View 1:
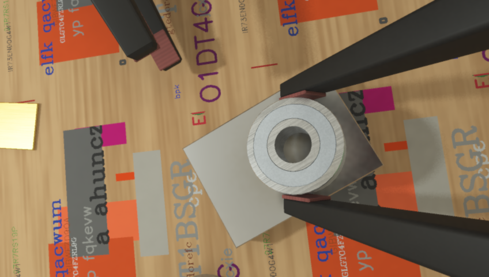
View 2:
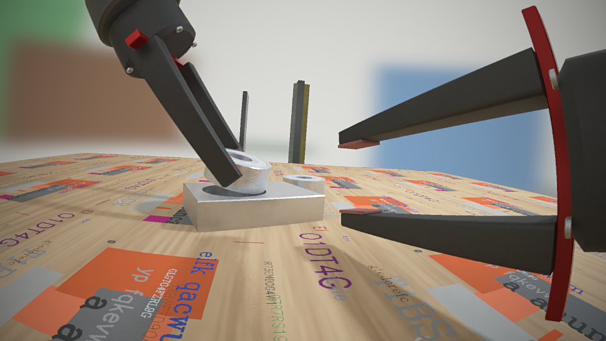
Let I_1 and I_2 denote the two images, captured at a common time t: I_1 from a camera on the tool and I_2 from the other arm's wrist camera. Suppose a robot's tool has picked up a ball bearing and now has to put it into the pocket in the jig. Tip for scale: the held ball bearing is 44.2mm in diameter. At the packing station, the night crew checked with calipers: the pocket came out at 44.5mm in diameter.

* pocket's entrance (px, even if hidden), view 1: [297, 142]
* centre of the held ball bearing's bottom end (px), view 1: [299, 149]
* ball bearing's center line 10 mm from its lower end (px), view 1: [295, 146]
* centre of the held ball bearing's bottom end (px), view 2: [234, 180]
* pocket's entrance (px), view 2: [234, 189]
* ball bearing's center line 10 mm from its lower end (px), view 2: [238, 167]
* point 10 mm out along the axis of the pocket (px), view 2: [234, 175]
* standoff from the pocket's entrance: 5.8 mm
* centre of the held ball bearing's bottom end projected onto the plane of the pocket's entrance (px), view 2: [234, 188]
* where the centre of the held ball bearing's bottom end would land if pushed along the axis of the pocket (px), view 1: [299, 149]
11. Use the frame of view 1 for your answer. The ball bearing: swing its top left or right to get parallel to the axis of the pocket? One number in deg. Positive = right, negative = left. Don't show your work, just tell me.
14
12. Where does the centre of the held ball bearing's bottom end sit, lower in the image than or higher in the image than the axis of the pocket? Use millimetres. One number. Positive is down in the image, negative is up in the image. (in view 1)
3.6
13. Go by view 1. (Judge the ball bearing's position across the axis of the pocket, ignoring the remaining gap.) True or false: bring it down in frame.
False
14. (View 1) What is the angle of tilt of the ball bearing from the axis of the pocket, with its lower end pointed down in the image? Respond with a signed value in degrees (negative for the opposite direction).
5
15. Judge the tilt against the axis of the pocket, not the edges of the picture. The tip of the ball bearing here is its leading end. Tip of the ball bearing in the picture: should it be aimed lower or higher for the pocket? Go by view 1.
higher
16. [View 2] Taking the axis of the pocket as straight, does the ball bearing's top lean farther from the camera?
no
